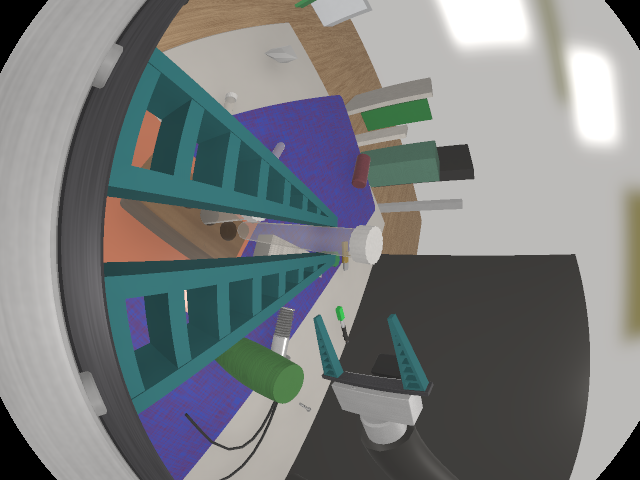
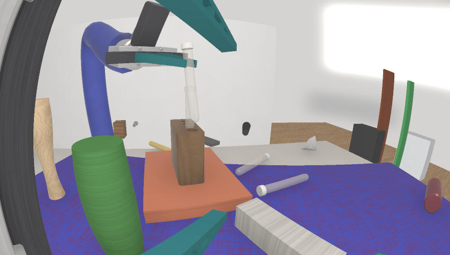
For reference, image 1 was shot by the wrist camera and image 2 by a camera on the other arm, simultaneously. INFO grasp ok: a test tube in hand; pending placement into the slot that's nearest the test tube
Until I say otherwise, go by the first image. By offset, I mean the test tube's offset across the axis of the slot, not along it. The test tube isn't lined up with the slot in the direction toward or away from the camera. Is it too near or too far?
Too far
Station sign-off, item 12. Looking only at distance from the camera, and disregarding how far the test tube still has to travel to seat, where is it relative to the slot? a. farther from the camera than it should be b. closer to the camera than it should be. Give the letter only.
a
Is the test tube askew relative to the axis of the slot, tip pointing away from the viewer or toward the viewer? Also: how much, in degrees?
5 deg away
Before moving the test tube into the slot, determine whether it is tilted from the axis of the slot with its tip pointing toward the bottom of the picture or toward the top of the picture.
up
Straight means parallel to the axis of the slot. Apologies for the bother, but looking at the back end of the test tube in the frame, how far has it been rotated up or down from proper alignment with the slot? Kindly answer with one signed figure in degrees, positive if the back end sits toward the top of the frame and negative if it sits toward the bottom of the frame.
-5°
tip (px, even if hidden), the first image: [242, 229]
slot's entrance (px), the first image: [228, 230]
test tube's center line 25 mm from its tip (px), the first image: [266, 232]
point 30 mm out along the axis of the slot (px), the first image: [258, 229]
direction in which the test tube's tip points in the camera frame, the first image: [-0.77, -0.08, 0.63]
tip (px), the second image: [195, 122]
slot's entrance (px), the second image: [192, 130]
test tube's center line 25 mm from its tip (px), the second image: [192, 99]
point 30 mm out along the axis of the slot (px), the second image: [192, 103]
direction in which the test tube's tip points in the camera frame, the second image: [0.09, 0.96, 0.25]
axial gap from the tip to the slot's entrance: 9.4 mm
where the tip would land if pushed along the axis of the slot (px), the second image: [195, 130]
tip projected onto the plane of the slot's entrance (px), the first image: [233, 230]
